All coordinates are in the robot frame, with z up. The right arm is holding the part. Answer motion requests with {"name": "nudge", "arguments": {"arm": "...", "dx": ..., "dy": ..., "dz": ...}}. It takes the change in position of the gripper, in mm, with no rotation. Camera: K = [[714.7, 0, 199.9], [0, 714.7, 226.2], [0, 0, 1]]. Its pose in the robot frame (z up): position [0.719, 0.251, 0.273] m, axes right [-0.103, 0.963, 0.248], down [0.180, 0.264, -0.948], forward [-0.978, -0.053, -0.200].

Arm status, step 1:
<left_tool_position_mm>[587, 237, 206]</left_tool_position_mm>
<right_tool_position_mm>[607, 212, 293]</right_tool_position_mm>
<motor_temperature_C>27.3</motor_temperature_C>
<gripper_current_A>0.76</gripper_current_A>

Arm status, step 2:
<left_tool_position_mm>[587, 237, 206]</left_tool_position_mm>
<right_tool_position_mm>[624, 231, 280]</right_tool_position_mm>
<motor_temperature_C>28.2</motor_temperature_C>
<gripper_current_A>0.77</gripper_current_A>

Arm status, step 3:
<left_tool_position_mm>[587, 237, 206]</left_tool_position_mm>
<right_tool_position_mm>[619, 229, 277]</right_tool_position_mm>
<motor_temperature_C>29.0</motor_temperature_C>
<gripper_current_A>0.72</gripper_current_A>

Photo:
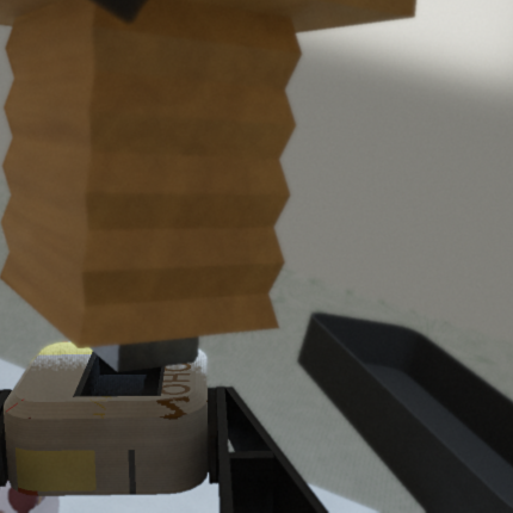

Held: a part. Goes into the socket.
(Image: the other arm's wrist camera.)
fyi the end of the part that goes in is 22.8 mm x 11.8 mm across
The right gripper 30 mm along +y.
{"name": "nudge", "arguments": {"arm": "right", "dx": 0, "dy": 30, "dz": 0}}
